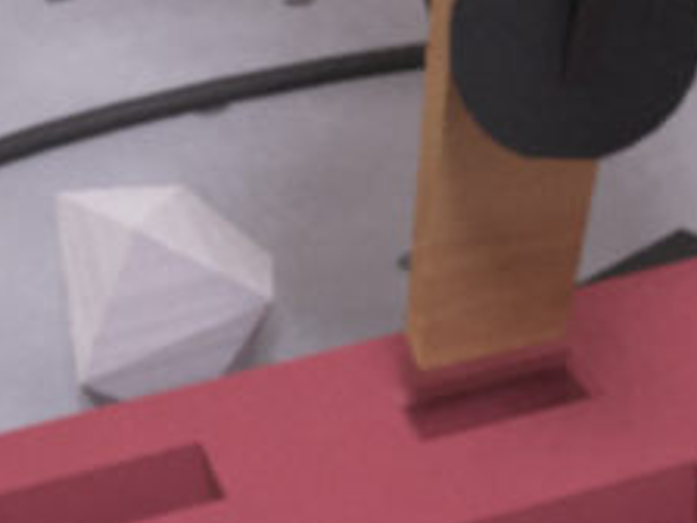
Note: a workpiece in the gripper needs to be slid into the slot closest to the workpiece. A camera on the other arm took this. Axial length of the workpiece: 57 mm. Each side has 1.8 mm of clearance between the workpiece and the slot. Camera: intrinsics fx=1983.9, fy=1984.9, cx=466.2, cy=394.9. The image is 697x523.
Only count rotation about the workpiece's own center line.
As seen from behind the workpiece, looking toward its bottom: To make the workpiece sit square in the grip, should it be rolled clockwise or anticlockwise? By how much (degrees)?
clockwise, 9°
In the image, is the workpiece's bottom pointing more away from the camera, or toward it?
away
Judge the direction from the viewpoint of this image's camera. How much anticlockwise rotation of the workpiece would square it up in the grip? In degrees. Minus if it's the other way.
-9
